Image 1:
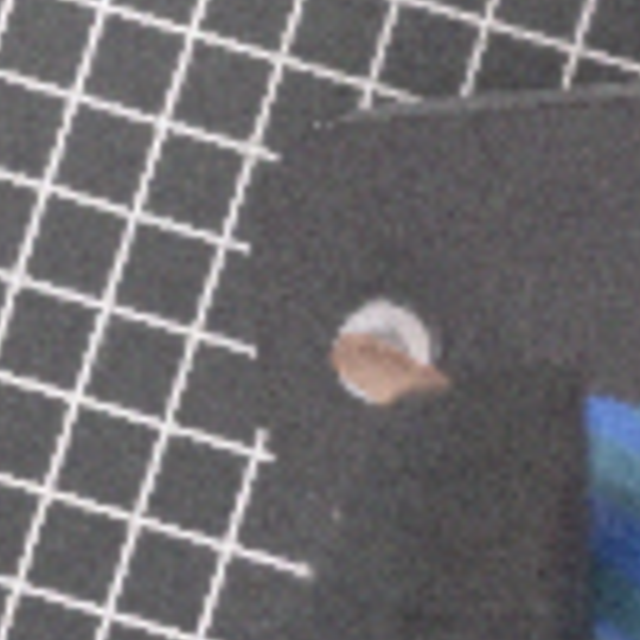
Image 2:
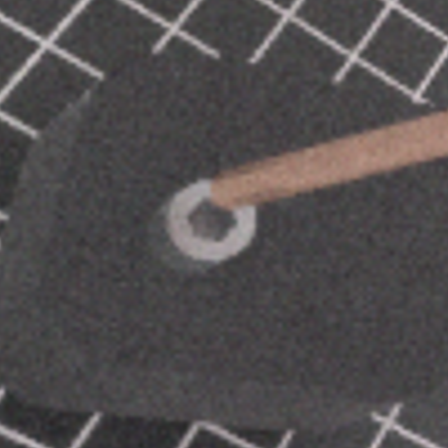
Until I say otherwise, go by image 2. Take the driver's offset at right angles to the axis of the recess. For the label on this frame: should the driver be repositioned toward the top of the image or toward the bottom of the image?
Bottom

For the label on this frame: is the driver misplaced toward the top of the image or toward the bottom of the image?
Top

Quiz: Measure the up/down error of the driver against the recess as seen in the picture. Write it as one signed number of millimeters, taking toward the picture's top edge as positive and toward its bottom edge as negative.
+1 mm

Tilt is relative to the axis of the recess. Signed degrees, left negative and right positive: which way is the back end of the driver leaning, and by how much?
+20°

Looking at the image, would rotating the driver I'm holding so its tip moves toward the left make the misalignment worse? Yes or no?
Yes

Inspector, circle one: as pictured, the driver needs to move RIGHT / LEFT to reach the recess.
Right
